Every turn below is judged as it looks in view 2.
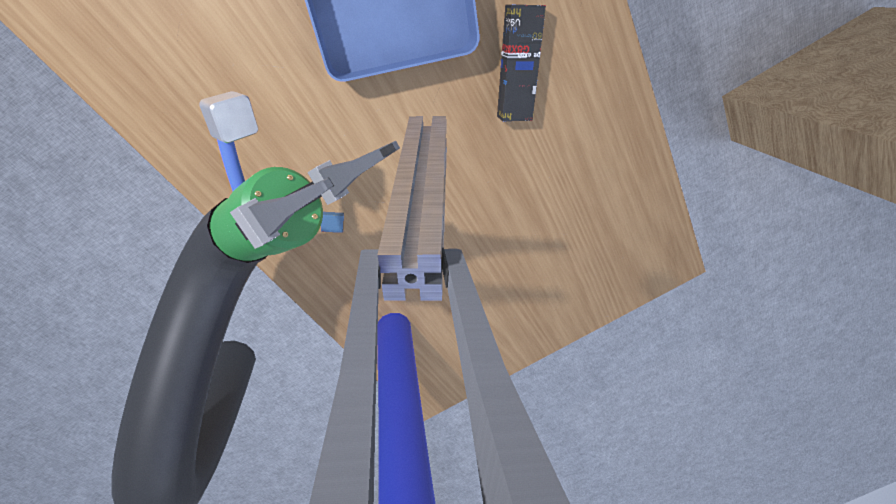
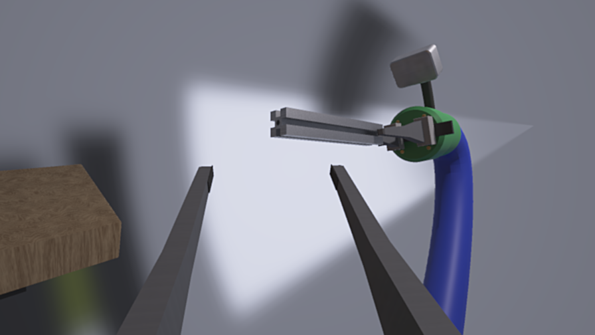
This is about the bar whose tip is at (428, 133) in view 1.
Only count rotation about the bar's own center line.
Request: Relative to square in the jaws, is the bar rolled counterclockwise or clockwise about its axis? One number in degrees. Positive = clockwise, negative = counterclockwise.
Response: 5
